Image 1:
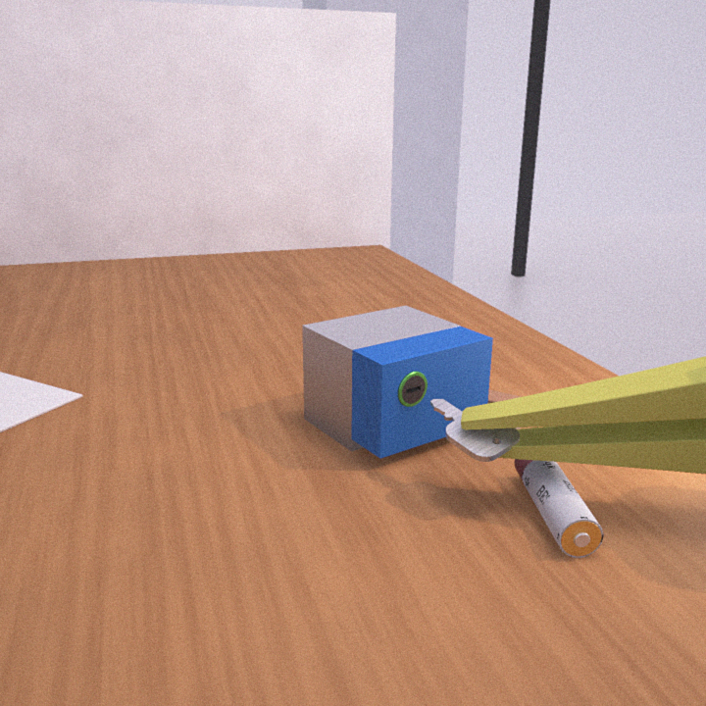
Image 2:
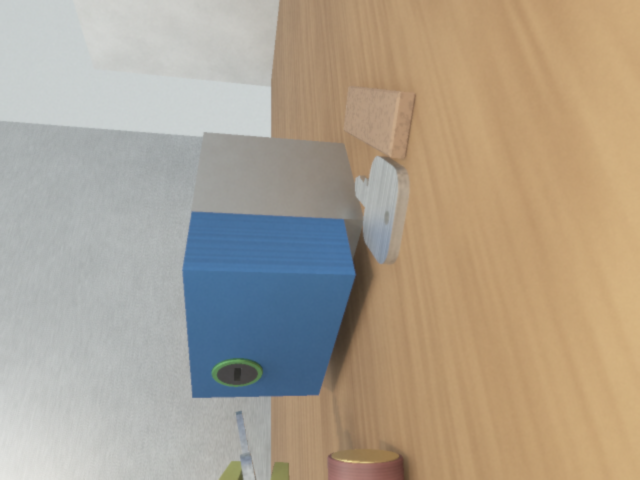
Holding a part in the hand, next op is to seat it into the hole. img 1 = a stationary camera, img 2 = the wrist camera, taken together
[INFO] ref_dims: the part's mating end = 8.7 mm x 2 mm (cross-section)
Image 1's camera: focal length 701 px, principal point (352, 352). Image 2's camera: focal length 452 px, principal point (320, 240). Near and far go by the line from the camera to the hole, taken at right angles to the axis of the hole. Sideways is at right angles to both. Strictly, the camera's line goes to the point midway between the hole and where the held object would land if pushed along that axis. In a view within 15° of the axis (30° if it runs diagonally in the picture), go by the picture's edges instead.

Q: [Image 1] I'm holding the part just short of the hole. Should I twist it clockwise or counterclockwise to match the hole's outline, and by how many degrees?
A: Clockwise, 8 degrees.
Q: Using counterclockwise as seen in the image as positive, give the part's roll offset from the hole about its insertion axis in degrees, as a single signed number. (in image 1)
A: 8
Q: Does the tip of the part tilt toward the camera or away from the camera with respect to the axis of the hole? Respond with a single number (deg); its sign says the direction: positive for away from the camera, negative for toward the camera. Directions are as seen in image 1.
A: -10
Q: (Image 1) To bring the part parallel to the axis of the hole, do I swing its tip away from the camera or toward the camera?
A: Away
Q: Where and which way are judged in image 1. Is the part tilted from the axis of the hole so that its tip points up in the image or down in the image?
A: Up
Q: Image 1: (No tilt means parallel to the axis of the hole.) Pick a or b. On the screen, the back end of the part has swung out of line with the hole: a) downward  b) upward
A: a
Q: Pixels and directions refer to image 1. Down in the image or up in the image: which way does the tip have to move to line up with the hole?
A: Up
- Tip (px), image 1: (432, 401)
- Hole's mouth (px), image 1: (413, 389)
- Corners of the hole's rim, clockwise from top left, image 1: (406, 389), (420, 385), (420, 390), (406, 394)
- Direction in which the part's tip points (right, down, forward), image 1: [-0.63, -0.43, 0.65]
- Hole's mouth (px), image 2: (237, 374)
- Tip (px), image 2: (239, 413)
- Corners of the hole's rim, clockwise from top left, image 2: (234, 367), (241, 367), (240, 380), (233, 381)
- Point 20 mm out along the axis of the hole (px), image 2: (235, 429)
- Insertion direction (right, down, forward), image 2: [-0.10, -0.69, 0.72]
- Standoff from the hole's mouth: 14.4 mm
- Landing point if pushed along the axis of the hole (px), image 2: (240, 374)
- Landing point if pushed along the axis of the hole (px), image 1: (413, 391)
